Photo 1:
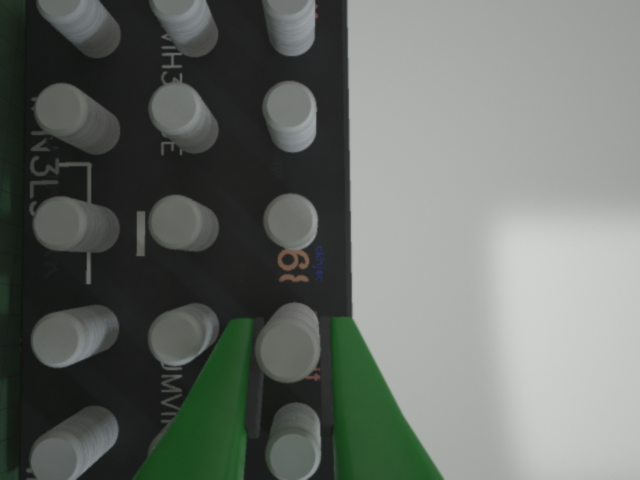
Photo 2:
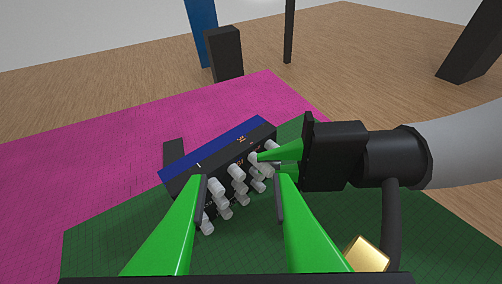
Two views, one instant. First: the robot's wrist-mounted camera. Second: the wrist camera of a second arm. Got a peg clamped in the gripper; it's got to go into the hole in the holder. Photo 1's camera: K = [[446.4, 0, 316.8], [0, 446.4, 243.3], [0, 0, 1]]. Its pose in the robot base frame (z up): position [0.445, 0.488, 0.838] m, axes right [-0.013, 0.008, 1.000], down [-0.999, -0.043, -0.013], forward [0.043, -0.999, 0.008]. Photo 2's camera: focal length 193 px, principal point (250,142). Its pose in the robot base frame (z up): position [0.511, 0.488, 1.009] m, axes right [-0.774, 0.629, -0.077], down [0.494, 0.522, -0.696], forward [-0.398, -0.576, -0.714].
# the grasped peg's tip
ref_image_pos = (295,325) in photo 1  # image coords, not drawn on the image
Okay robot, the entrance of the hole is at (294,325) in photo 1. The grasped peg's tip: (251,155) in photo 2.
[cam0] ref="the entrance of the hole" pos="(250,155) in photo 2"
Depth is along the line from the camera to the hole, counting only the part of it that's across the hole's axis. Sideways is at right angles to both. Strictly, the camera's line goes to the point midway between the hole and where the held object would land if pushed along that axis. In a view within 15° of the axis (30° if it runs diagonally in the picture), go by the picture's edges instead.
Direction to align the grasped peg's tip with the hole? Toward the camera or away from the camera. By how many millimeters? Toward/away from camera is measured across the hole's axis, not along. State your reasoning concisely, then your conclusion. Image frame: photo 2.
Tip at (251,155), hole at (250,155)
Gap along the axis ≈ 0.2 mm
Pushed straight in, it lands at (250,155)
Its miss has a component of 0.0 px toward the camera
Scale that way ≈ 0.45 px/mm
Offset = 0.0 / 0.45 = 0.0 mm
Final answer: 0.0 mm
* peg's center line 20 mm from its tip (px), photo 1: (291,337)
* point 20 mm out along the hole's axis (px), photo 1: (291,337)
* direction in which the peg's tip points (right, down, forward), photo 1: [-0.01, 0.05, 1.00]
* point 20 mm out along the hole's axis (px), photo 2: (261,165)
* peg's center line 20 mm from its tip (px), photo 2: (262,165)
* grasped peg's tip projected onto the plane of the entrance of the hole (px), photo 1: (295,325)
